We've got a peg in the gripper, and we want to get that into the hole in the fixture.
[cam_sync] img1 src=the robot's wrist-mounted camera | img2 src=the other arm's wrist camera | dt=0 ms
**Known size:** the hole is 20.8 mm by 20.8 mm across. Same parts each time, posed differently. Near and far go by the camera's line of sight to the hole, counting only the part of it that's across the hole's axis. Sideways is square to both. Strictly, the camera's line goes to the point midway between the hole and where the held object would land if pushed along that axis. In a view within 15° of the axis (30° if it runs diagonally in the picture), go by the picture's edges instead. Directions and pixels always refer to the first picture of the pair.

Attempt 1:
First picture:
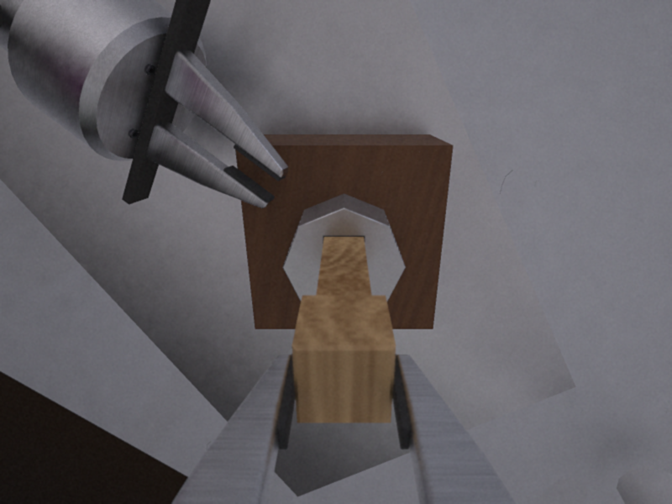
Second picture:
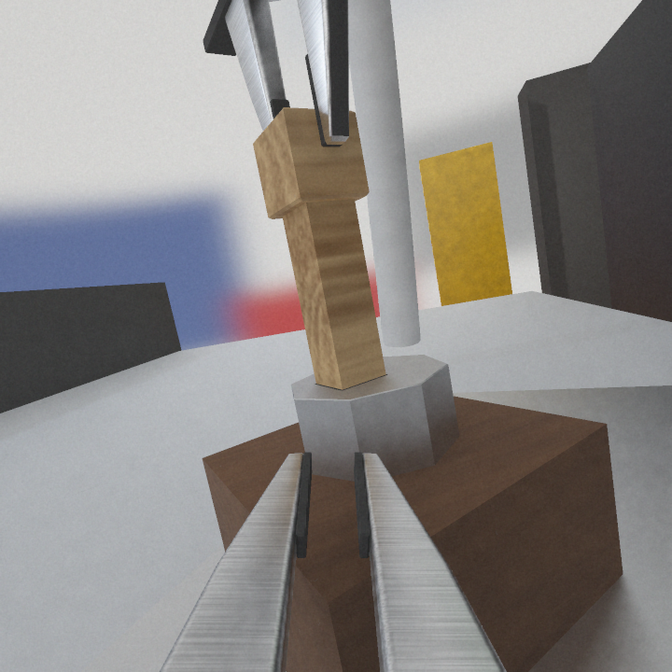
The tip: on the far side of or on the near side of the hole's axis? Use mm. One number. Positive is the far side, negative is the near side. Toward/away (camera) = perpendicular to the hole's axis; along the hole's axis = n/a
0.0

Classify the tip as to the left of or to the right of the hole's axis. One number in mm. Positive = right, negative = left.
0.0

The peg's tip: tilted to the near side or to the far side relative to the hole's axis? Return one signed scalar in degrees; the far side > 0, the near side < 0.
0

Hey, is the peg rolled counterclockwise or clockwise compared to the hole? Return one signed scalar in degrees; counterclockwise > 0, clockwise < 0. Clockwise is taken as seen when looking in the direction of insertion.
0

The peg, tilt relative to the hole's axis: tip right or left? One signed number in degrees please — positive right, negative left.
0
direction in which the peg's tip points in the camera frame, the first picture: [0.00, -0.39, 0.92]

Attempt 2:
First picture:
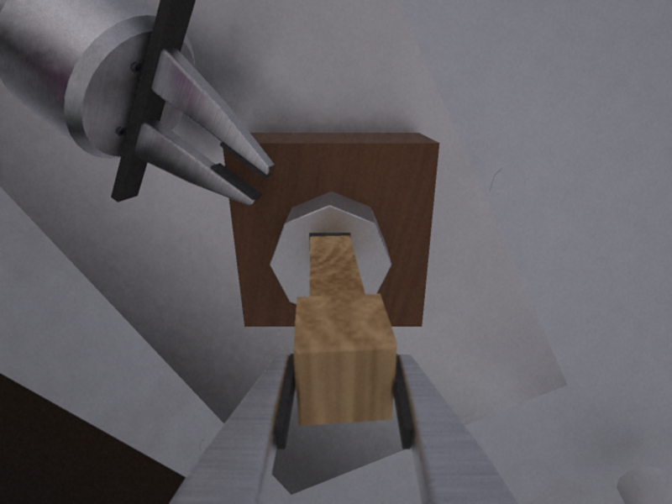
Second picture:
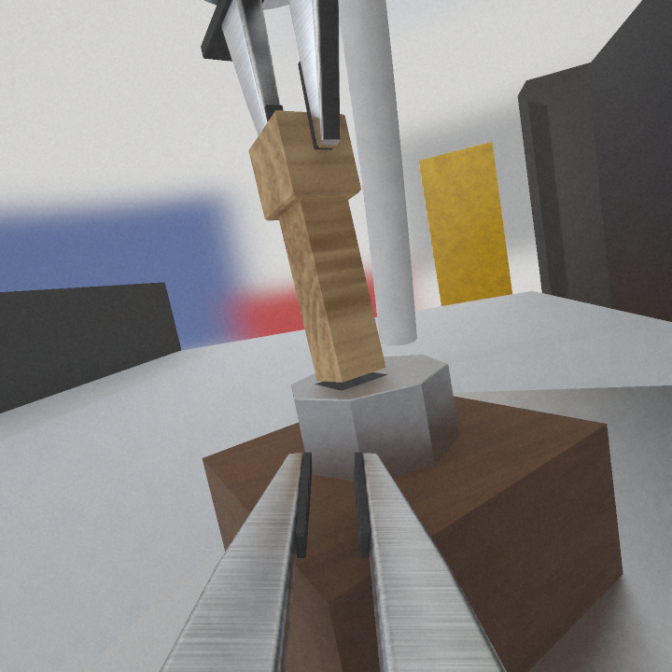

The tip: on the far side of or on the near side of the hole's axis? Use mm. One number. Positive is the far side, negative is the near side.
+0.5

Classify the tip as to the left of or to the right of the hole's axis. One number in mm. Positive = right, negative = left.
+0.1

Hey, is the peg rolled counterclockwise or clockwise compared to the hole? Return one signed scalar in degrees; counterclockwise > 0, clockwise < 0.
0

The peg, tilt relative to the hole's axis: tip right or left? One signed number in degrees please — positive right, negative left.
-5
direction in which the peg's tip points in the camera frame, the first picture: [-0.08, -0.39, 0.92]

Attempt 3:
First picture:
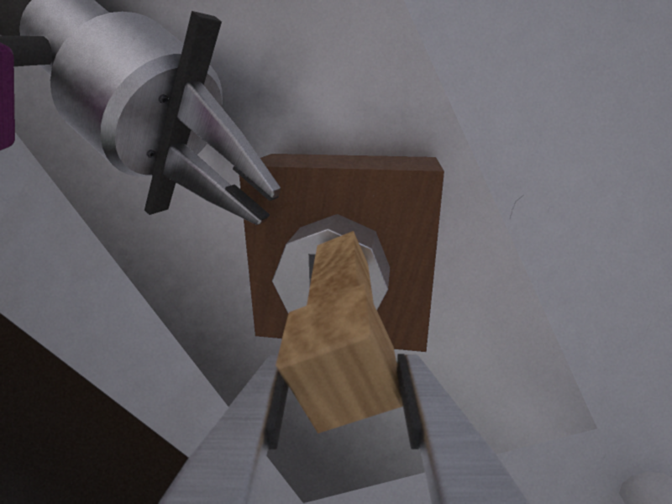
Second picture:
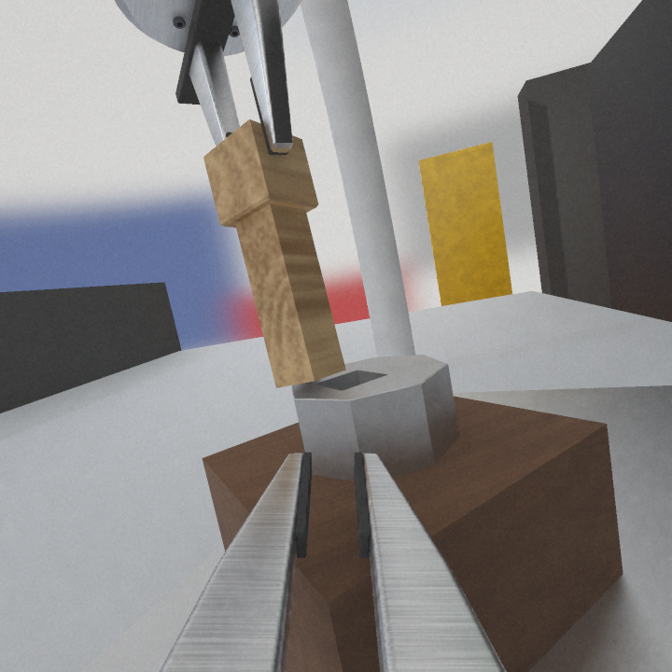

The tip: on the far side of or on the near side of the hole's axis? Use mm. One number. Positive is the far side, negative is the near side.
-14.3

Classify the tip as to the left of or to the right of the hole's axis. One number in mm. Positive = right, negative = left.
+3.1

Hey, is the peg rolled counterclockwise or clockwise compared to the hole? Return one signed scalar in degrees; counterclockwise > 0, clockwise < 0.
+23

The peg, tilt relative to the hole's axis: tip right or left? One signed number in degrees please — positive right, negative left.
-9
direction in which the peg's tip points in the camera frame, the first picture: [0.00, -0.39, 0.92]

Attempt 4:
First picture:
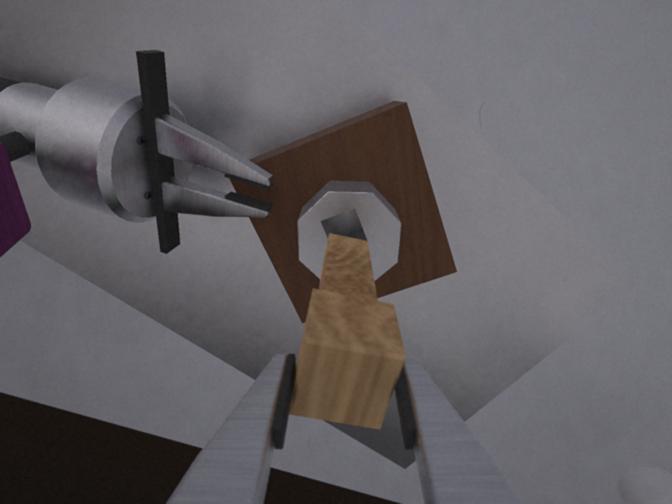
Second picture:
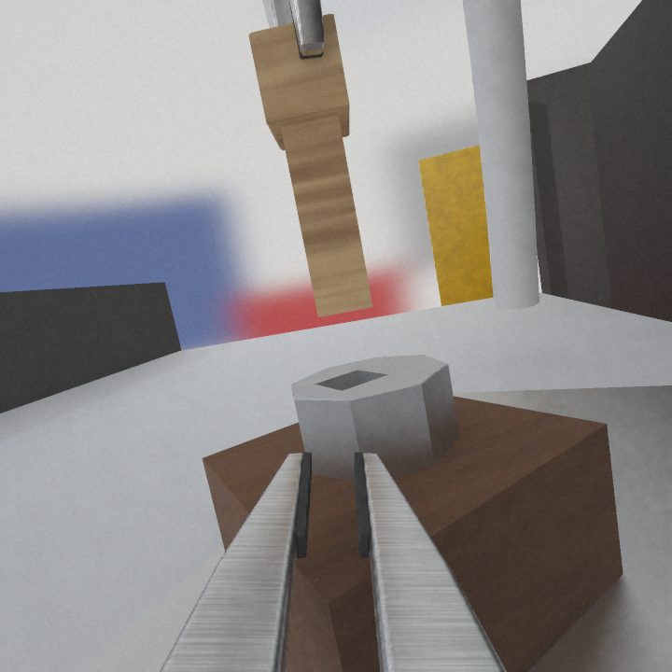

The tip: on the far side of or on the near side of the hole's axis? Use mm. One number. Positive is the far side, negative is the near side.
+3.3

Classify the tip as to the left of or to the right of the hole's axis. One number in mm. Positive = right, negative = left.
0.0

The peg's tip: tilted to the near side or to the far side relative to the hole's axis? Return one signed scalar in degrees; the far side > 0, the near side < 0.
0

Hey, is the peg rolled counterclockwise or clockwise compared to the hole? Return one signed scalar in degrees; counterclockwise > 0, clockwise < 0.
-33

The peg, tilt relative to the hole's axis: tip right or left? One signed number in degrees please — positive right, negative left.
0
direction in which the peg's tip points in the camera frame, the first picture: [0.00, -0.39, 0.92]

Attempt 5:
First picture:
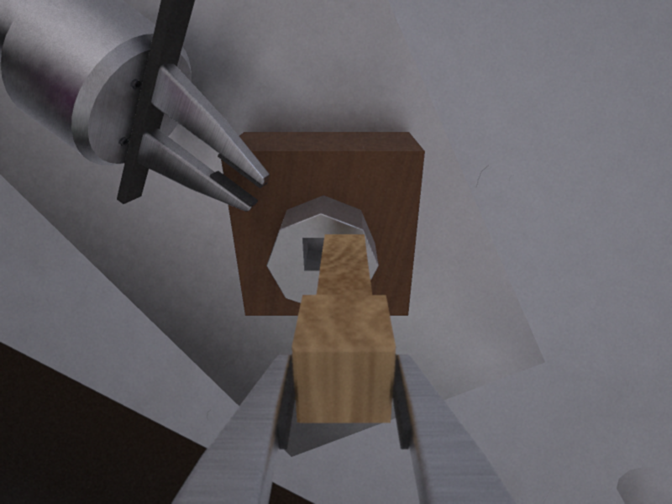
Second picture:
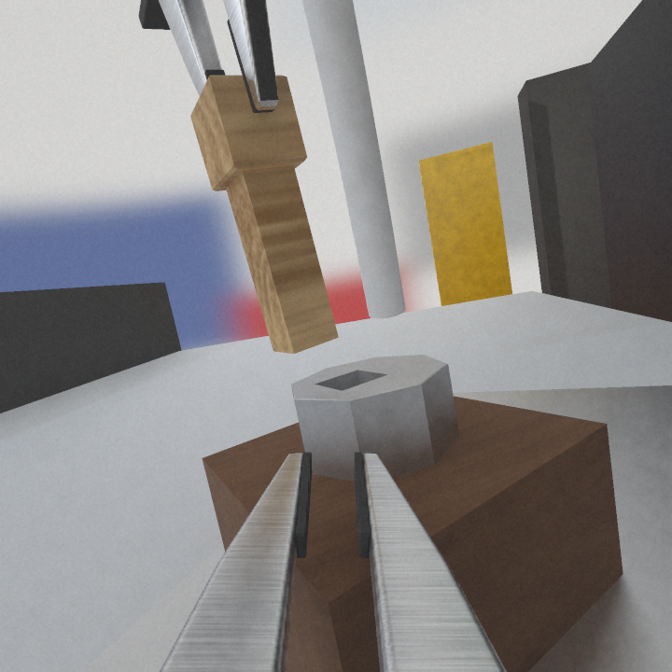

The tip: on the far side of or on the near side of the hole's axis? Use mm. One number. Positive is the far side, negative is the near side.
-10.5

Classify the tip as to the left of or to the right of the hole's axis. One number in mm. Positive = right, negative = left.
+11.9

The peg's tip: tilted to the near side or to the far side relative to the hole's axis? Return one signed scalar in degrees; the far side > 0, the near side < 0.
+4

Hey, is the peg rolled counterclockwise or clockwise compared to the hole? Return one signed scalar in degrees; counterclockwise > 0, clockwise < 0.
0

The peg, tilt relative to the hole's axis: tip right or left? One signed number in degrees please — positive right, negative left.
+1
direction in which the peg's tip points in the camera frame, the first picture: [0.00, -0.40, 0.92]

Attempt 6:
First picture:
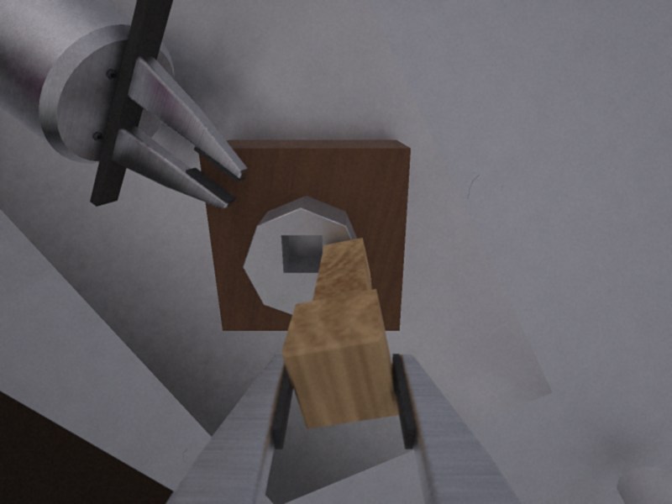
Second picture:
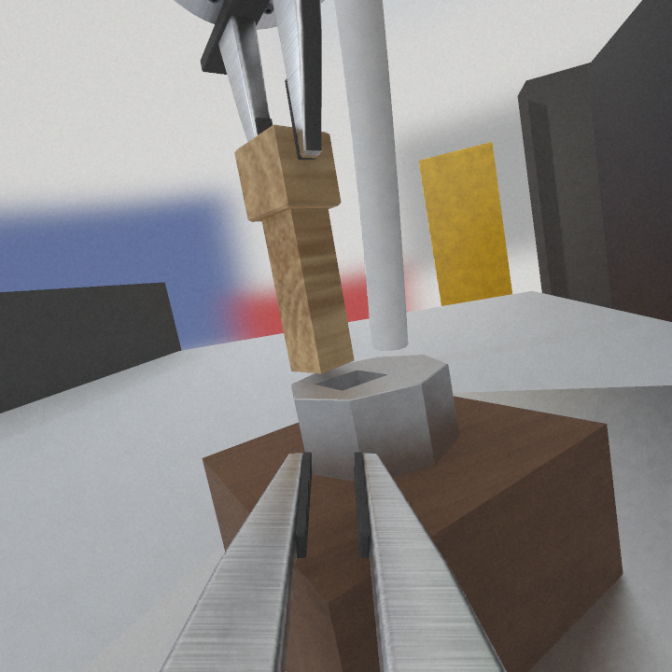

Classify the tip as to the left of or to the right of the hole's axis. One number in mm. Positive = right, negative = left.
+23.1

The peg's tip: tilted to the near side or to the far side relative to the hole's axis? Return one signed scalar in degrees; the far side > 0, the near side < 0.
0

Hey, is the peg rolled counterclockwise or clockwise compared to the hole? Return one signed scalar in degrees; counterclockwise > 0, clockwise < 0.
+13

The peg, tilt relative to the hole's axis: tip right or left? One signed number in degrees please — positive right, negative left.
+1
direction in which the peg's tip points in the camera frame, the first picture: [0.02, -0.36, 0.93]
